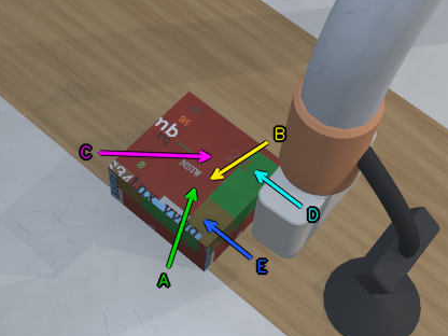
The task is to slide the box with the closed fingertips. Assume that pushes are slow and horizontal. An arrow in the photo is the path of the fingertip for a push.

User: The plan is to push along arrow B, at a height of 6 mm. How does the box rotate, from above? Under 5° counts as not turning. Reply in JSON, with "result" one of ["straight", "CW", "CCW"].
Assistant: {"result": "straight"}
